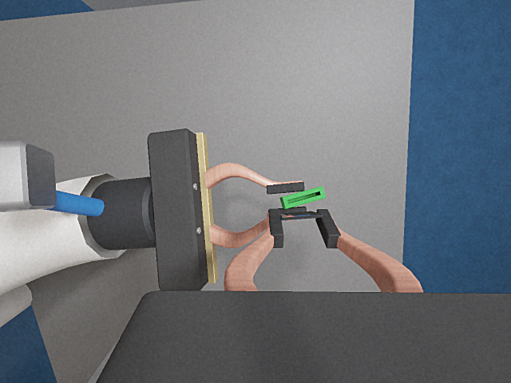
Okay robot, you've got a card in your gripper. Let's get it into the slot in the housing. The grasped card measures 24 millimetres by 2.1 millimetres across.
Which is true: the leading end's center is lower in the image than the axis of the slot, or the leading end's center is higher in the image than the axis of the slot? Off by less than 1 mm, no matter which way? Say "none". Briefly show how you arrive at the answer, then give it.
Leading end at [294, 213], slot at [304, 197]
Gap along the axis ≈ 2.5 mm
Pushed straight in, it lands at [294, 213]
Its miss has a component of 16.2 px down in the image
Scale that way ≈ 1.36 px/mm
Offset = 16.2 / 1.36 = 11.9 mm
Answer: lower
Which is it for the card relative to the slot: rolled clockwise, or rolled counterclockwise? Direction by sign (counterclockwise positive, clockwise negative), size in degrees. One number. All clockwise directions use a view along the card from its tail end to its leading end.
-11
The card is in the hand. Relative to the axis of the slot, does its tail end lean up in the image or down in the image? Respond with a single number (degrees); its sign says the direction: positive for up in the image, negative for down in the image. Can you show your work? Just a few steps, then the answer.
Leading end at [294, 213]
30 mm back along its center line: [301, 217]
If it were straight, that would be at [301, 216]
The difference has a component of 0.9 px down in the image
At about 1.67 px/mm, that's 0.9 / 1.67 = 0.5 mm
Its tail end leans asin(0.5 / 30) = 1° that way, so its leading end points up in the image
Answer: -1
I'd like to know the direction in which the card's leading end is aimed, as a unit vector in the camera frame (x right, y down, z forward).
[0.01, 0.03, 1.00]
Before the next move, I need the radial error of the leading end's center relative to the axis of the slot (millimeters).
14.0 mm
